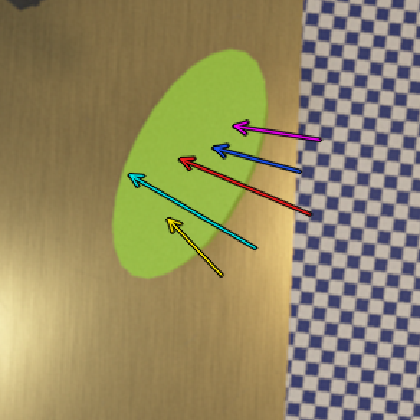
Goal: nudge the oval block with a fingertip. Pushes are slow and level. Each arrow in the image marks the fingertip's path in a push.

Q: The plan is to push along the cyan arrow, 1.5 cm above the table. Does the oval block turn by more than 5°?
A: Yes.
